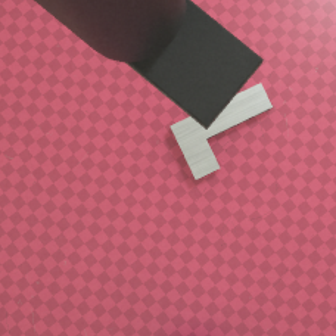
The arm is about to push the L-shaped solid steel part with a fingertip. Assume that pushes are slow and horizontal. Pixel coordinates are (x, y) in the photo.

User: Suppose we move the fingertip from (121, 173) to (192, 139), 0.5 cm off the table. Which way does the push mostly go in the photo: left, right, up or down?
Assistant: right

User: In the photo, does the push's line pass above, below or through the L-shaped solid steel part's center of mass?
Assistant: Through it

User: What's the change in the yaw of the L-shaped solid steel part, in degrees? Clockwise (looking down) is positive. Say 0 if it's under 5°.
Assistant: 0
